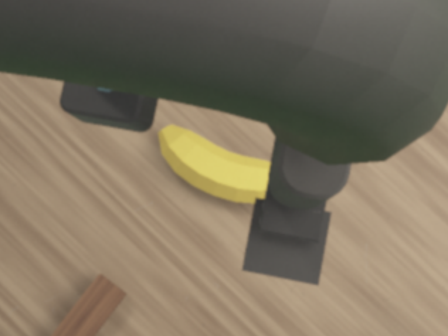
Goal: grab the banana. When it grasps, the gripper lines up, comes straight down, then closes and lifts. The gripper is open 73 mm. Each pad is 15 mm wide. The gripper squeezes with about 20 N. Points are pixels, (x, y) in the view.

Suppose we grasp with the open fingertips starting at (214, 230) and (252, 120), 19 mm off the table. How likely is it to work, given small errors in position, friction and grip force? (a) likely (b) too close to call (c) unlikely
b
